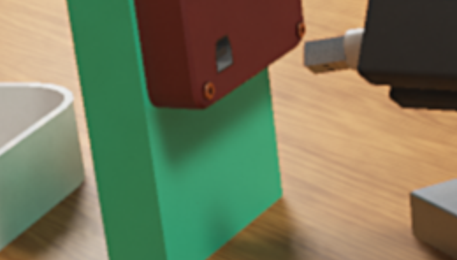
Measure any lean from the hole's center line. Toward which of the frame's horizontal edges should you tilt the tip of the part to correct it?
Toward the top edge

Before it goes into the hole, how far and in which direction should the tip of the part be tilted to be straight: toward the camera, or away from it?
6.8° away from the camera

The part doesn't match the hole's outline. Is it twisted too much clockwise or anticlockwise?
clockwise
